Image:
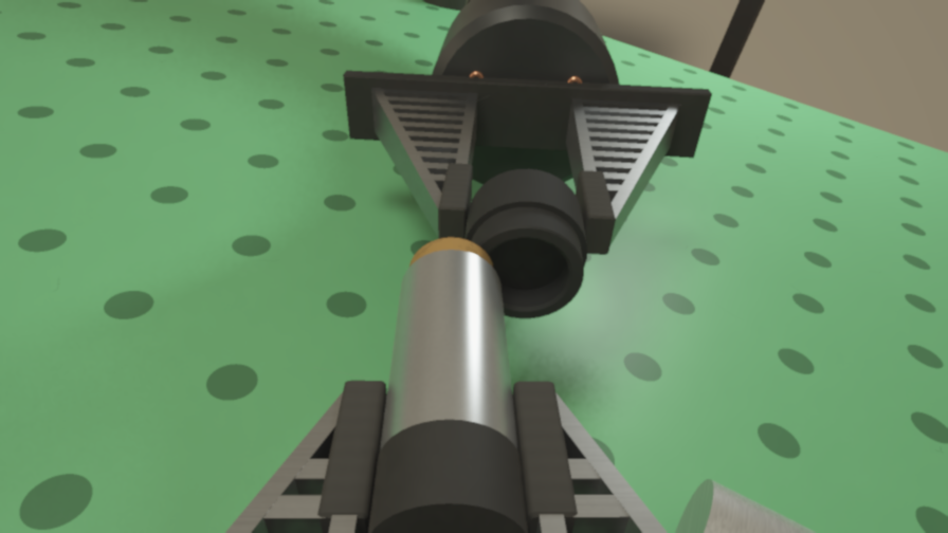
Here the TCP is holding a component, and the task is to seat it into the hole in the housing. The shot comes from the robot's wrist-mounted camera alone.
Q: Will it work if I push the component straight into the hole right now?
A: No. Swing the component's back end 5° left, pivoting on its tip. Shift the component 16.6 mm right and 1.1 mm away from the camera. Then guide it straight in.
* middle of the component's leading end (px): (451, 271)
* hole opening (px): (525, 276)
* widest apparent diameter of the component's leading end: 80 px
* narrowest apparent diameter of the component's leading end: 64 px
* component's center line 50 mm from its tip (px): (449, 464)
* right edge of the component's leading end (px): (491, 272)
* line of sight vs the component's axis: 36°
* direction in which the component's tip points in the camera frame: [-0.02, -0.59, 0.80]
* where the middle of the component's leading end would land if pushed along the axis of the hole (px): (452, 267)
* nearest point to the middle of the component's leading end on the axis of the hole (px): (525, 280)
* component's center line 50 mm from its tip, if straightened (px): (421, 465)
